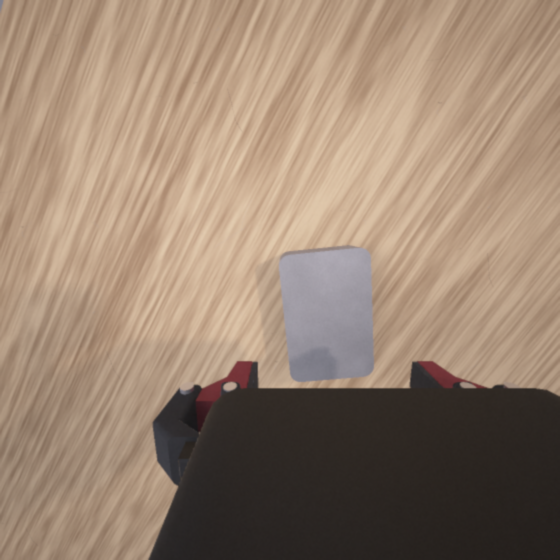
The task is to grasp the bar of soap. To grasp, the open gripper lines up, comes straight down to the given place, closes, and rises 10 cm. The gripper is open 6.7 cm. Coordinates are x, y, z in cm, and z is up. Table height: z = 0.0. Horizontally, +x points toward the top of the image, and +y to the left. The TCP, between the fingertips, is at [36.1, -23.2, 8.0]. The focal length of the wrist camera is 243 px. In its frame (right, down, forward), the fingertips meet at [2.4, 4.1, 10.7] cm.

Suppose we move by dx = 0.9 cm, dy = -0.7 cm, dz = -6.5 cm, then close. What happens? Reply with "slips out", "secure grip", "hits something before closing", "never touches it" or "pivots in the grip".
secure grip
